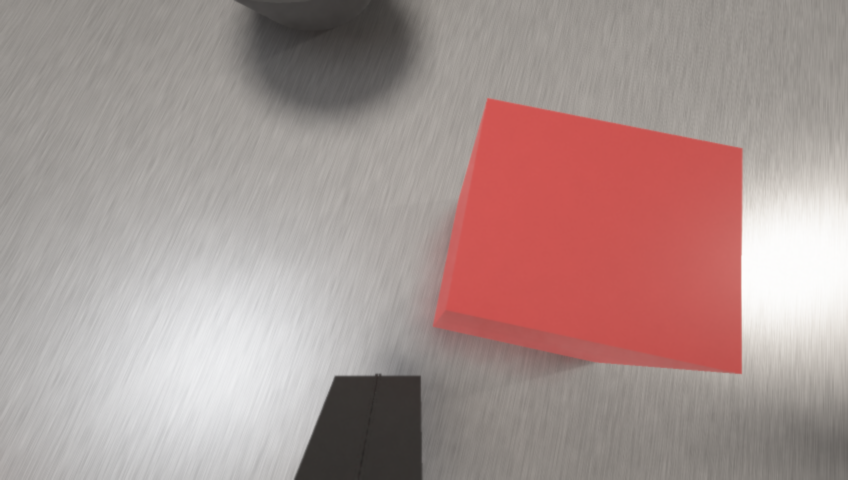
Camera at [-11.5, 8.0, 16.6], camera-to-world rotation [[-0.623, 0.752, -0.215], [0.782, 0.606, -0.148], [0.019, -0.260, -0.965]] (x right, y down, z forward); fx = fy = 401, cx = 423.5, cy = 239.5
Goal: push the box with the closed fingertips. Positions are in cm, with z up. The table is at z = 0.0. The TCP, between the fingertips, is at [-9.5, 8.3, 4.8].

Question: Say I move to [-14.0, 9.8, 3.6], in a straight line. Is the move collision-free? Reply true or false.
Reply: false

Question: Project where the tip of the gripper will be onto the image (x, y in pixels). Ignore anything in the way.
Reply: [510, 321]

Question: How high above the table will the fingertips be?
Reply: 3.6 cm

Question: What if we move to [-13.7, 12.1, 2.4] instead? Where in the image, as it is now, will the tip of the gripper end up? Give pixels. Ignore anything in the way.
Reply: [552, 373]

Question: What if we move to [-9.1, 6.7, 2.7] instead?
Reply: [340, 383]
